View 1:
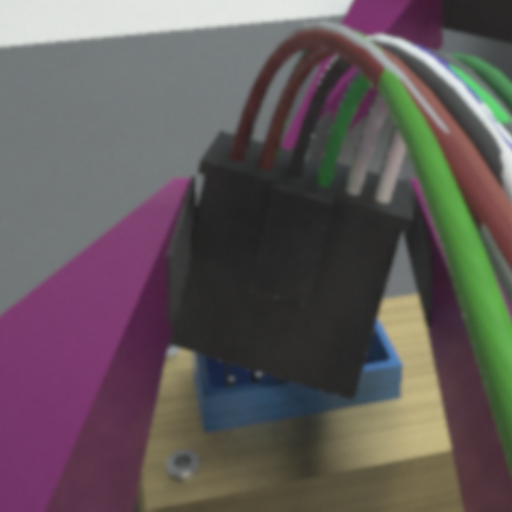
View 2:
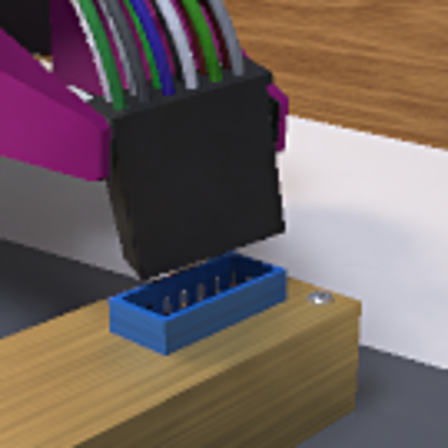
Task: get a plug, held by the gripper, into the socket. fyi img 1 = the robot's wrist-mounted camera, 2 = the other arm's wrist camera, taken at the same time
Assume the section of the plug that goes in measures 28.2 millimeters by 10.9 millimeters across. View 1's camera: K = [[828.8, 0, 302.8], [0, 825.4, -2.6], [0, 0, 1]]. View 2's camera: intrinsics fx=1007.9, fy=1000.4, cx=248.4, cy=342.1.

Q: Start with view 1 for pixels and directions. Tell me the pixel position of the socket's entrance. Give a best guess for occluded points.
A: [295, 350]
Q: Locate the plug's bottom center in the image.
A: [266, 350]
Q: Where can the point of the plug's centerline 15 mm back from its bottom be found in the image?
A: [288, 263]
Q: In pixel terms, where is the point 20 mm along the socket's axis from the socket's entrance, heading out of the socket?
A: [298, 239]
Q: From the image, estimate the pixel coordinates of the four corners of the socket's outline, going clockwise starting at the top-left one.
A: [200, 340], [369, 315], [392, 360], [210, 390]
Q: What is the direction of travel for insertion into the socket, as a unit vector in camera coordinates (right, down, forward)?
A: [-0.03, 0.96, 0.28]
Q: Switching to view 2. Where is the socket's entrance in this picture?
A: [200, 283]
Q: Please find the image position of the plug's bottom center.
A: [204, 245]
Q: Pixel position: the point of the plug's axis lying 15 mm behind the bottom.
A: [191, 169]
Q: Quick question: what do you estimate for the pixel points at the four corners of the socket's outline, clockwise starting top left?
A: [118, 298], [232, 254], [277, 269], [164, 317]
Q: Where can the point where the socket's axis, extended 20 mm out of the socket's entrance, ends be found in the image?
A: [199, 173]
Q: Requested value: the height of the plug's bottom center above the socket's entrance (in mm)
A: 5
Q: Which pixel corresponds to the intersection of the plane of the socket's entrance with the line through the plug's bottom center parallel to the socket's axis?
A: [205, 268]
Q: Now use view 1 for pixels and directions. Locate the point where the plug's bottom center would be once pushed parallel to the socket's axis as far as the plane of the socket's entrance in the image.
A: [266, 375]
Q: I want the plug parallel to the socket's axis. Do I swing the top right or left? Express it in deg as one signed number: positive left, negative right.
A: 11
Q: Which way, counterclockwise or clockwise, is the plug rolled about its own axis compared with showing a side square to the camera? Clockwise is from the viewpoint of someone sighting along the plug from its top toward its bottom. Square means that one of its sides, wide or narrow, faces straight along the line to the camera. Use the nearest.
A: Clockwise
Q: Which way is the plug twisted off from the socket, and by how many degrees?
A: Clockwise, 24°
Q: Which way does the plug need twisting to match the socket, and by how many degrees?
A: Counterclockwise, 24°
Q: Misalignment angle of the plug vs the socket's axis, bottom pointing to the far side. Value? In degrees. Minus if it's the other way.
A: -2
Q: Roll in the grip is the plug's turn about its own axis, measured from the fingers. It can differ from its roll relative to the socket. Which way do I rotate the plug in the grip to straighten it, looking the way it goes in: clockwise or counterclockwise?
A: counterclockwise
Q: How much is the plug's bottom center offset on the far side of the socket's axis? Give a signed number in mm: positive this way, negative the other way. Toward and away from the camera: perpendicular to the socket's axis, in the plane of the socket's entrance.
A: -6
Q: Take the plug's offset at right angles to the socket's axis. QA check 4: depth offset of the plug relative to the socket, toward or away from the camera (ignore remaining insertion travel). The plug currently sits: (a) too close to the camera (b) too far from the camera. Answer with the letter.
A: a
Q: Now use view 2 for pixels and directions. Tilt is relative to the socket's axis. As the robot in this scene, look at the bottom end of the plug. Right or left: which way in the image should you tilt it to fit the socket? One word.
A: left
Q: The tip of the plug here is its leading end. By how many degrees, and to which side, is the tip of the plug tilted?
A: 8° to the right
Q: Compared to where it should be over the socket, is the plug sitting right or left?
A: right
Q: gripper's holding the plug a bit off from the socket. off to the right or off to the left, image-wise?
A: to the right
